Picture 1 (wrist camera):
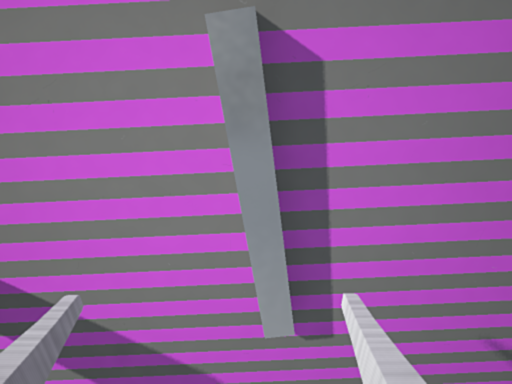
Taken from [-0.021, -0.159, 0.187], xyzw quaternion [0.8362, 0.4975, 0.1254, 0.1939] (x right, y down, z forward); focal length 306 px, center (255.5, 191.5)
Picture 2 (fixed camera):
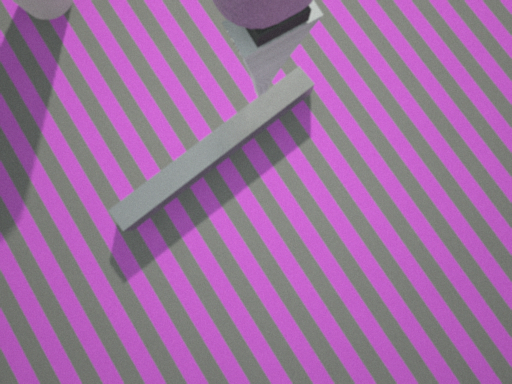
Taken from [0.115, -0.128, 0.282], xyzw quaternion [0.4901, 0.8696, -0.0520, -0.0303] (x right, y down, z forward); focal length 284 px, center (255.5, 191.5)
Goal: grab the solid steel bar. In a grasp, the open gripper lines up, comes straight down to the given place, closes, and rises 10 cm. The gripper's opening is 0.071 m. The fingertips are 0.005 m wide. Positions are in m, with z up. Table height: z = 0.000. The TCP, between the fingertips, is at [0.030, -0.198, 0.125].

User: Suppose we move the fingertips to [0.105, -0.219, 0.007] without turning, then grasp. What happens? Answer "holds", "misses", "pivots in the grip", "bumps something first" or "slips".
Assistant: pivots in the grip

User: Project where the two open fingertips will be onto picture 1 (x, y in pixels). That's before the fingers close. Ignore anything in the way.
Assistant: [211, 252] and [308, 252]

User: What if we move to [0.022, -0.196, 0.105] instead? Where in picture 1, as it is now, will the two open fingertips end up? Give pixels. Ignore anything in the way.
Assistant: [99, 234] and [321, 233]
